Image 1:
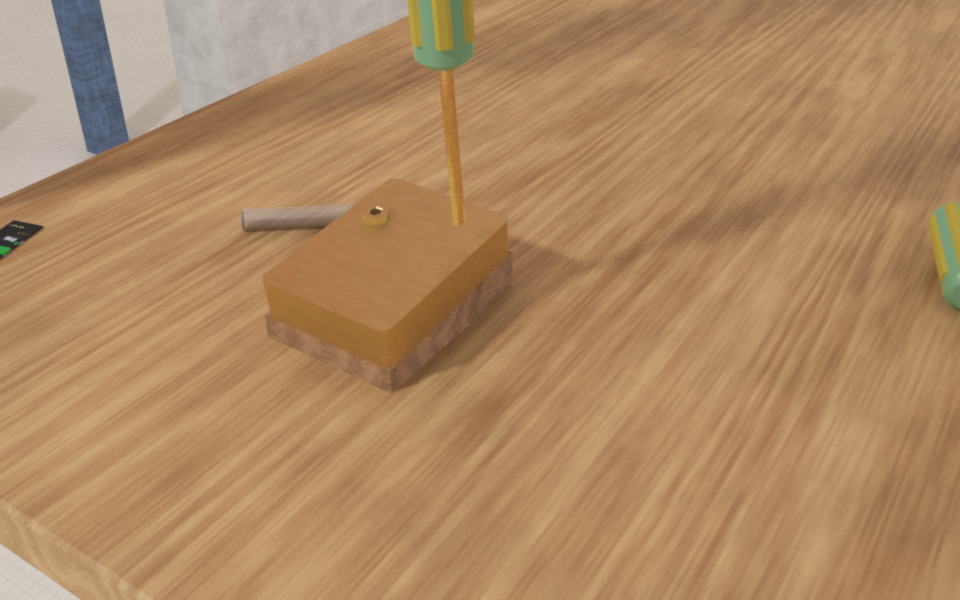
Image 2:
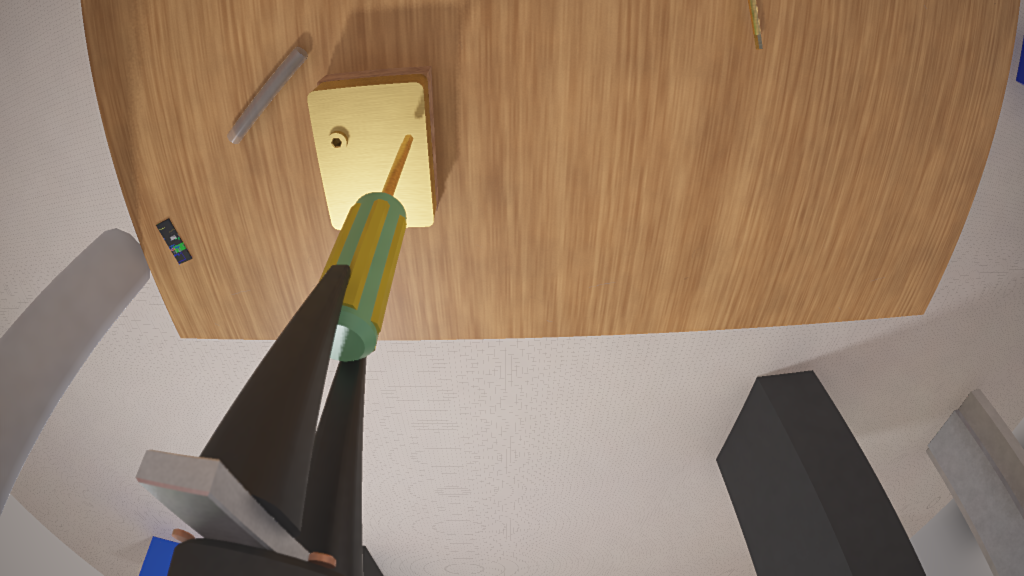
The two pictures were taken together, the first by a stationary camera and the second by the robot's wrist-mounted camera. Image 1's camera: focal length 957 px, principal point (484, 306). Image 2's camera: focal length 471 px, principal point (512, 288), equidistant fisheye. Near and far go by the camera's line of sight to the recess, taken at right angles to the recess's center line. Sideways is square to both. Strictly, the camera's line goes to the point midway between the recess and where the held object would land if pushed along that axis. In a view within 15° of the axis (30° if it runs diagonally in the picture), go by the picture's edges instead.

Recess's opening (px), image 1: (375, 210)
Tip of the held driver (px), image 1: (459, 223)
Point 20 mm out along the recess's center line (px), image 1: (370, 172)
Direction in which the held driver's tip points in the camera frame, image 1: [0.05, 0.76, 0.65]
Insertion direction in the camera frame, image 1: [0.03, 0.77, 0.64]
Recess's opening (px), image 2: (336, 142)
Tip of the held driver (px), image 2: (408, 138)
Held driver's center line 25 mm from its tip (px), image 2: (400, 158)
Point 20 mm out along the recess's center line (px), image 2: (326, 157)
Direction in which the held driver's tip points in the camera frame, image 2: [-0.03, -0.66, 0.75]
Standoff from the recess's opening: 7.2 mm
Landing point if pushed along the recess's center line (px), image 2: (410, 133)
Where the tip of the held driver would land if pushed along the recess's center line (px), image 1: (459, 237)
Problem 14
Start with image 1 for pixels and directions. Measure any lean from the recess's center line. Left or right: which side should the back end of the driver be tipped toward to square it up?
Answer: Right
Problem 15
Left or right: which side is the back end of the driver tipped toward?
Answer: Left
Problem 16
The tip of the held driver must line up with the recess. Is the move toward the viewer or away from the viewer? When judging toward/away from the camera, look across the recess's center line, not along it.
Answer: Away
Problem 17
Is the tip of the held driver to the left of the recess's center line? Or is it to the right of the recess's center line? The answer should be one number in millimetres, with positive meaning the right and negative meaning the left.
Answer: 35.6
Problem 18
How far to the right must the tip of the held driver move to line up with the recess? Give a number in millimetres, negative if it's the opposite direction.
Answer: -35.6
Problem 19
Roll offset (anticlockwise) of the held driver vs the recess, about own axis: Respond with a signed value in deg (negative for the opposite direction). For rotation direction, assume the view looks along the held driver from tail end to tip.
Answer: 1
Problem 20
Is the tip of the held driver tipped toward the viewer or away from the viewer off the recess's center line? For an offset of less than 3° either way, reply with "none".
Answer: none
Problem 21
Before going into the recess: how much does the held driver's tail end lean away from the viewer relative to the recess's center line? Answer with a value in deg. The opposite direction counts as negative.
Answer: -1
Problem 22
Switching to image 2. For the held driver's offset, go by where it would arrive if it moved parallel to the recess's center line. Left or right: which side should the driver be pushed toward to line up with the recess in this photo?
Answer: left
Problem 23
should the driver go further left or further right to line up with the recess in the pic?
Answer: further left
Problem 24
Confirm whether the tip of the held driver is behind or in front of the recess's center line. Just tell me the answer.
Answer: In front
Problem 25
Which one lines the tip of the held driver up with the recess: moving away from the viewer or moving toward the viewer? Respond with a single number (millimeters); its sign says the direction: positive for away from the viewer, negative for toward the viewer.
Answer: 27.0
